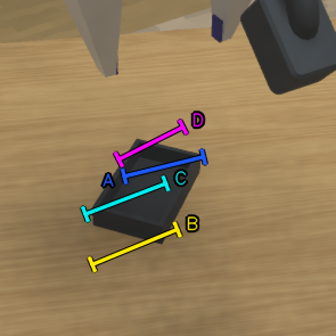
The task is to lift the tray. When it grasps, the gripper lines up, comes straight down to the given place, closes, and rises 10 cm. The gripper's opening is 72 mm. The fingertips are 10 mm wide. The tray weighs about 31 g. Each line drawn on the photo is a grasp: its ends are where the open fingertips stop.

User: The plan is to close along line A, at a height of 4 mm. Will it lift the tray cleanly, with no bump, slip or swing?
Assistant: No.
